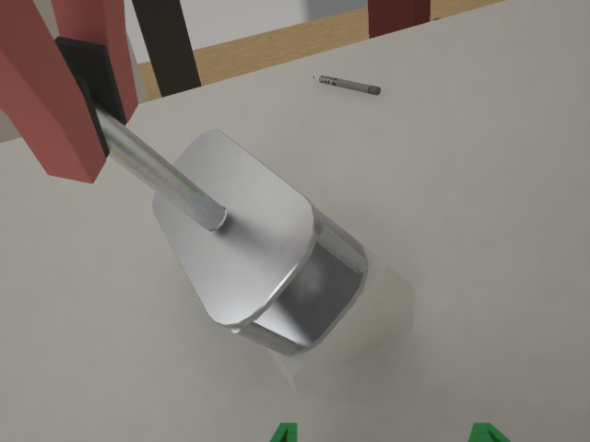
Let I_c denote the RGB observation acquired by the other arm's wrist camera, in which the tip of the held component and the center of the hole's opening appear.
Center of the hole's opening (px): (216, 218)
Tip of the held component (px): (214, 218)
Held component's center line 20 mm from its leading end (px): (170, 183)
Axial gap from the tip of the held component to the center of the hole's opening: 2.3 mm
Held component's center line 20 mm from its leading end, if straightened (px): (167, 187)
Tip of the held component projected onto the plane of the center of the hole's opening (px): (219, 221)
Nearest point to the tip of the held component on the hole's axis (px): (211, 215)
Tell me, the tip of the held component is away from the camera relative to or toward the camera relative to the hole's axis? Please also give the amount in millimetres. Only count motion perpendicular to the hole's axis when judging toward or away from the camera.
2.4 mm toward
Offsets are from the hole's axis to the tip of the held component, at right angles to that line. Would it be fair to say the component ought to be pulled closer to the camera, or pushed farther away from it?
pushed
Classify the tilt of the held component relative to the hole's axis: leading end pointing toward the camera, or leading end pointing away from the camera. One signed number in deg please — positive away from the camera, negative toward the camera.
1
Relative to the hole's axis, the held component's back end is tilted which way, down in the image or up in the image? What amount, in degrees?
4 degrees up
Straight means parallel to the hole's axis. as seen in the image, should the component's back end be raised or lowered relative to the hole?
it should be lowered.
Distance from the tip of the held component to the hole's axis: 2.4 mm
